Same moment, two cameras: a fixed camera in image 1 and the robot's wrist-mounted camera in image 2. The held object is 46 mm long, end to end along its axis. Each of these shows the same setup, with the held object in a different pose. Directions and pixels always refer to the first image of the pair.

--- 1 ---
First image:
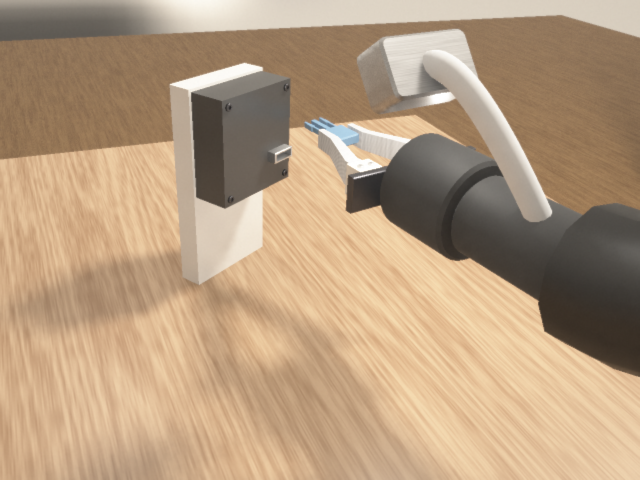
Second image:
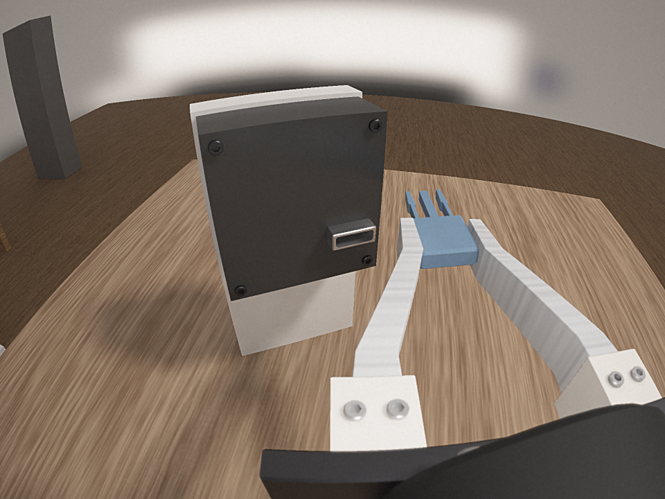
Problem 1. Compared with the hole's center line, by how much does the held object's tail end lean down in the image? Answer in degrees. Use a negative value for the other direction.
9

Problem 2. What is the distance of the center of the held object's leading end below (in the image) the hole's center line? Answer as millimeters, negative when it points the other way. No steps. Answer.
-29.4

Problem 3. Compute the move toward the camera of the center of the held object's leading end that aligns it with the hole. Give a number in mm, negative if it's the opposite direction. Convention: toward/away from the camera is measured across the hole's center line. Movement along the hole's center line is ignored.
18.2

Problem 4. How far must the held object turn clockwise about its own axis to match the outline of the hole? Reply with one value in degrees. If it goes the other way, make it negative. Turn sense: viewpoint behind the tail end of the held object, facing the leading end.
5
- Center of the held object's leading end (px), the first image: (312,122)
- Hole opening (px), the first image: (283,155)

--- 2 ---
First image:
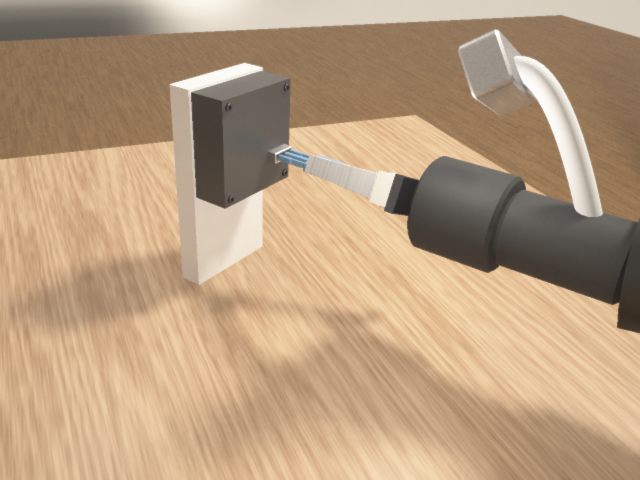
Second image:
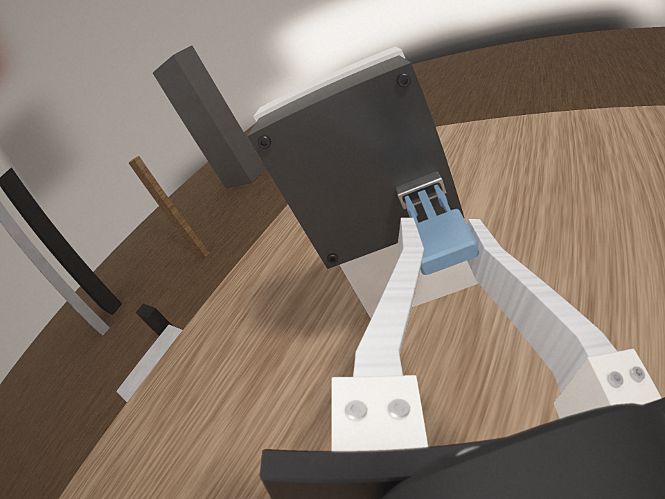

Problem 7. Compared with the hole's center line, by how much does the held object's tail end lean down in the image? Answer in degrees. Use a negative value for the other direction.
0

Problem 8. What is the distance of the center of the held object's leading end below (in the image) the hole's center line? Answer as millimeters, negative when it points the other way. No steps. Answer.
-0.3

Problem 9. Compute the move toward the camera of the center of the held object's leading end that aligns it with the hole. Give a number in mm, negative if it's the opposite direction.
-0.3

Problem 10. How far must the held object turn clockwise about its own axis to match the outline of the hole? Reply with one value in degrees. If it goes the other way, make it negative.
0
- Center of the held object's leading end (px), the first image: (285,154)
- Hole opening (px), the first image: (283,155)

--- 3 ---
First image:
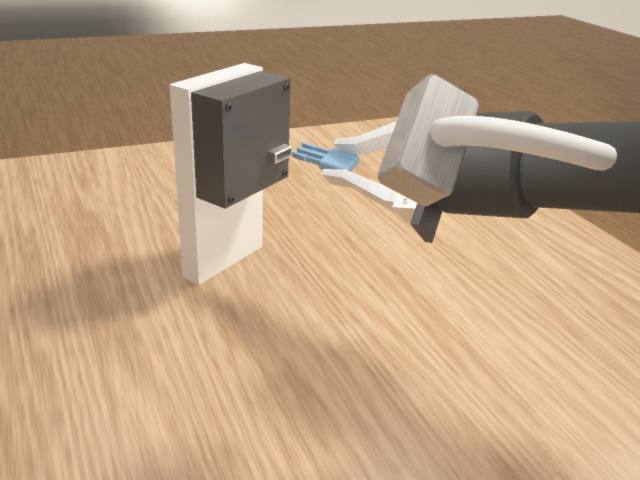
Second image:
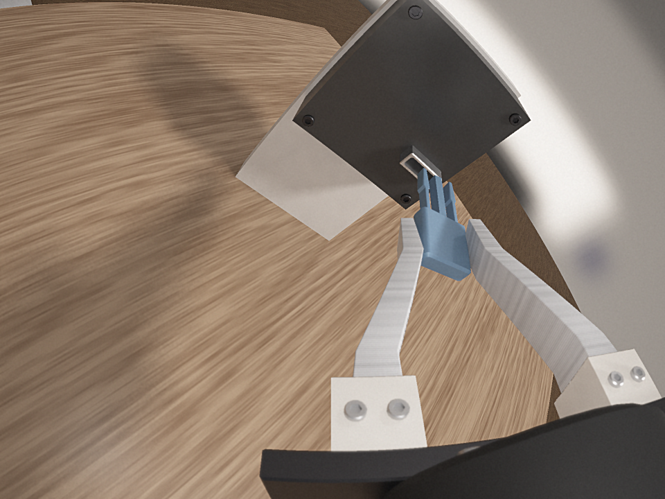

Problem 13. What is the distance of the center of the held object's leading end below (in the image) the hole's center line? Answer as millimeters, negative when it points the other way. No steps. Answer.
-6.7

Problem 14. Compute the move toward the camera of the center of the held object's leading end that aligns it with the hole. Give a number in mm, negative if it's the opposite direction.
-3.8

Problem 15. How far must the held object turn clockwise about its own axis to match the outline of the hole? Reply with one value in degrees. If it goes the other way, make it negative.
12
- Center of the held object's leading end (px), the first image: (297,149)
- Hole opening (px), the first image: (283,155)

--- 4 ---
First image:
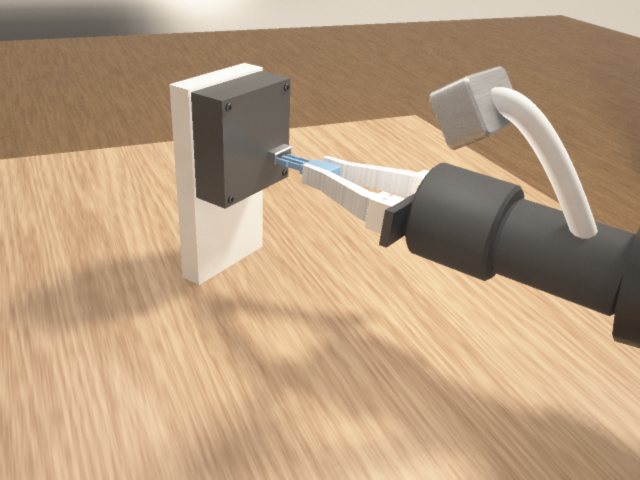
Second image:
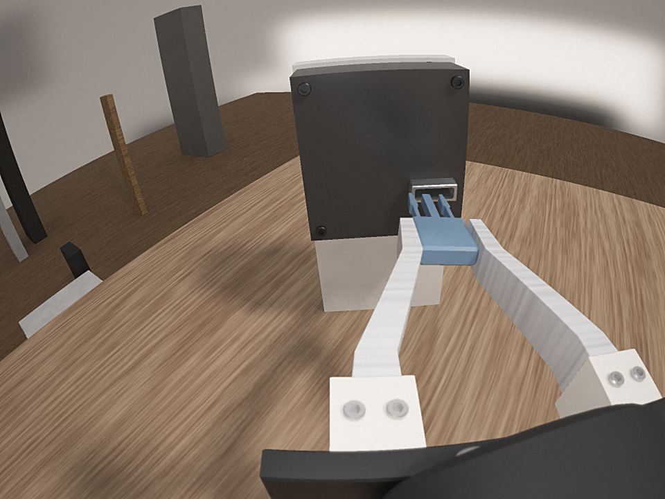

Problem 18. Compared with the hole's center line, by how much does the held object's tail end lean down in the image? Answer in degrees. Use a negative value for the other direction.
-1

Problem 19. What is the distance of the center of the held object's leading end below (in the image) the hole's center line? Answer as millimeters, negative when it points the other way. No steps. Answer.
3.0

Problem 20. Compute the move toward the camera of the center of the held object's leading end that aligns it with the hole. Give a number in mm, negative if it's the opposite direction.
-3.9

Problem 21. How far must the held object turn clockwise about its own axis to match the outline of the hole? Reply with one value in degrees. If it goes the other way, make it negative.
-5
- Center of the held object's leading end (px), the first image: (282,158)
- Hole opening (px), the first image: (283,155)

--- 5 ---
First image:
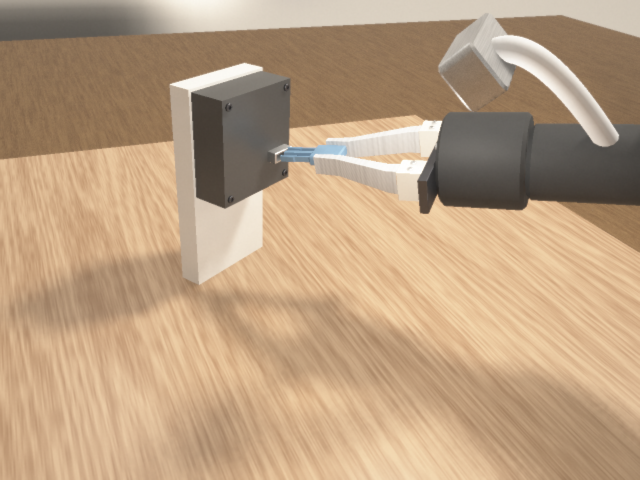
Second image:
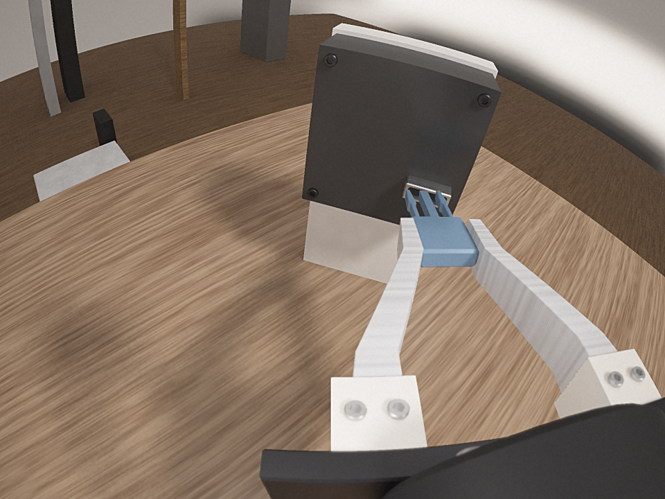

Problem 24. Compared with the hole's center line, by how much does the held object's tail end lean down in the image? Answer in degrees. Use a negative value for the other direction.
-14

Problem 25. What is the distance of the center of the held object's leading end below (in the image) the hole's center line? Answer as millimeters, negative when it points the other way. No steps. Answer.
-0.8

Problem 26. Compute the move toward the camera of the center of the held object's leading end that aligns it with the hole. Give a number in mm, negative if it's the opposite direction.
-3.1

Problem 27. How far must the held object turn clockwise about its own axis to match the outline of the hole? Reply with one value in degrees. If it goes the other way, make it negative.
9
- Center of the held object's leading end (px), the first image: (284,154)
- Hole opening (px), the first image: (283,155)

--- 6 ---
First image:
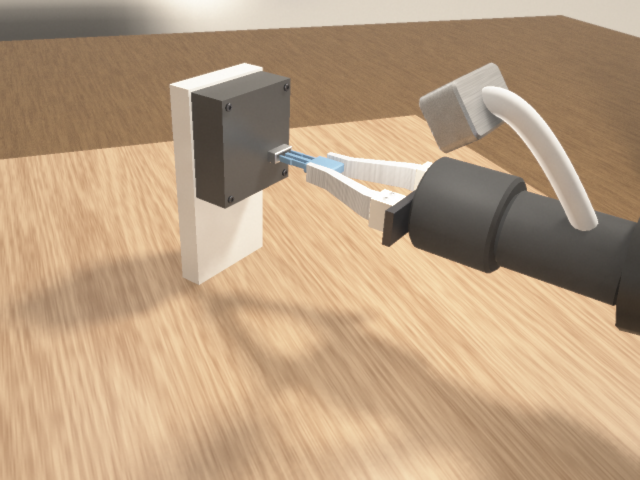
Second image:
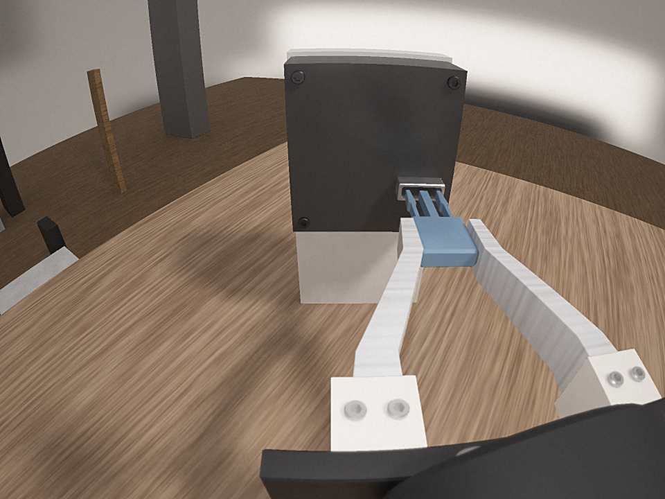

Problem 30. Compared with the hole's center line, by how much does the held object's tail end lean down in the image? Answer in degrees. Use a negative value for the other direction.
0

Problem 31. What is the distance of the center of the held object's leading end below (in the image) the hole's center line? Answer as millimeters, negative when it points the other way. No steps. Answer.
0.0

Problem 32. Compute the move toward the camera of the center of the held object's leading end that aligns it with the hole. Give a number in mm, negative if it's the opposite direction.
0.0

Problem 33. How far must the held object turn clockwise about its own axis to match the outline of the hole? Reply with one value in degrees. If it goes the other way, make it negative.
0
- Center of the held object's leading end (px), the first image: (285,155)
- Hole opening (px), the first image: (283,155)
